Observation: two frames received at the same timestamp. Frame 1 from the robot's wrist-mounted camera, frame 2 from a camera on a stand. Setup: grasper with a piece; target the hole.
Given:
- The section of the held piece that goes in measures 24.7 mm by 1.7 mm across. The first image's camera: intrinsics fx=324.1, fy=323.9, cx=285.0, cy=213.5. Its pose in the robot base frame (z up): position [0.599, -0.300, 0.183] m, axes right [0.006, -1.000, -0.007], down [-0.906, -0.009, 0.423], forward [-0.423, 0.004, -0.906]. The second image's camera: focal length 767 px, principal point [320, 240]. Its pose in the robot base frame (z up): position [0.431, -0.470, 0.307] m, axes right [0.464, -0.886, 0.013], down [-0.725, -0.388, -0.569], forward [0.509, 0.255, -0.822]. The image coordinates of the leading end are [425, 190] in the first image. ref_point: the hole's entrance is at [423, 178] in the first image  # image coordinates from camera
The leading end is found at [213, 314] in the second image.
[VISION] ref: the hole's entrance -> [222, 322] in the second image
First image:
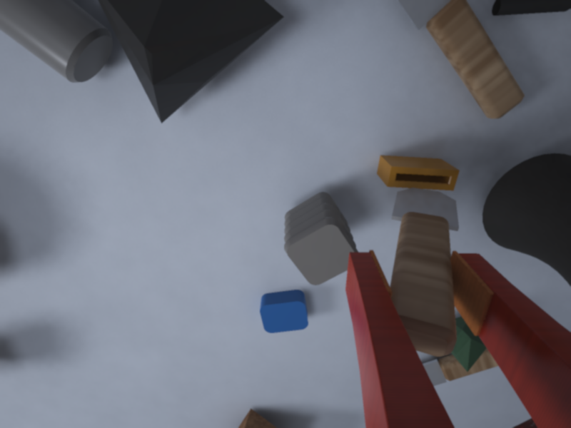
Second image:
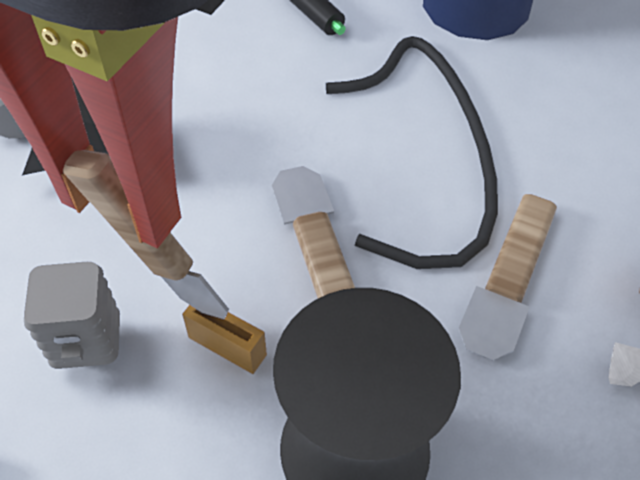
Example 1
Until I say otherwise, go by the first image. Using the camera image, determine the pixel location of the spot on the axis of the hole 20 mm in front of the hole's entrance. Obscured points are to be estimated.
[440, 193]
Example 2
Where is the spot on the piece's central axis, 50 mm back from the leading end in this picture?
[422, 249]
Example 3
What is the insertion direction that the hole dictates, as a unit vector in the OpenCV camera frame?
[0.01, -0.42, 0.91]
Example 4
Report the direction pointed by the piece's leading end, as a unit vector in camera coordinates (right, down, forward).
[0.37, -0.47, 0.80]
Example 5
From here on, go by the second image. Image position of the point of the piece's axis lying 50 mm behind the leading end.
[149, 238]
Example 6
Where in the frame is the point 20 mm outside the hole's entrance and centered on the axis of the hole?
[218, 297]
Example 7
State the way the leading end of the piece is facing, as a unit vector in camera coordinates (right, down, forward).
[0.35, 0.60, 0.72]
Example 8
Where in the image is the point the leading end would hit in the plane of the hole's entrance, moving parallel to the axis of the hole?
[215, 326]
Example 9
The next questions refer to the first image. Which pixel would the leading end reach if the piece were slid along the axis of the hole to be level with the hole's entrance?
[418, 183]
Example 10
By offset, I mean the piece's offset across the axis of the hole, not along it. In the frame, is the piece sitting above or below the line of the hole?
Below
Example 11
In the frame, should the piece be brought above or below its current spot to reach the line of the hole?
Above
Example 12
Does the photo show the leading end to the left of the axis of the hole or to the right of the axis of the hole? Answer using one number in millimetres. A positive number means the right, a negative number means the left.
-1.7
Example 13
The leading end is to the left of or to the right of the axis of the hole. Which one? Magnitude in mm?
Left, 1.7 mm
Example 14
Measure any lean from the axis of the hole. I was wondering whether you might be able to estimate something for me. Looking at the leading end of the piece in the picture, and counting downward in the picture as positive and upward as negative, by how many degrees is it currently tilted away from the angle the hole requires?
-5°
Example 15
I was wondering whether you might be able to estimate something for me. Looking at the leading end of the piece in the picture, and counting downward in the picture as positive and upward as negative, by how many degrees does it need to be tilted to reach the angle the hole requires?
+5°
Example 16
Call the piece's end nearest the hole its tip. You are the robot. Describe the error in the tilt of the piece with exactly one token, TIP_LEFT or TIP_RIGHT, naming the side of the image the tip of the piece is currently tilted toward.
TIP_RIGHT
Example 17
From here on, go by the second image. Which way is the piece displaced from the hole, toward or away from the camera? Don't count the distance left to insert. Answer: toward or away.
toward
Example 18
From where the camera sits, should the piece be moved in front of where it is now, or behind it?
behind
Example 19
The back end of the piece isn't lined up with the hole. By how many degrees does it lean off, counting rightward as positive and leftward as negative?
-19°
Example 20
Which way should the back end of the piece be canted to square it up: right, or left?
It should be canted right.
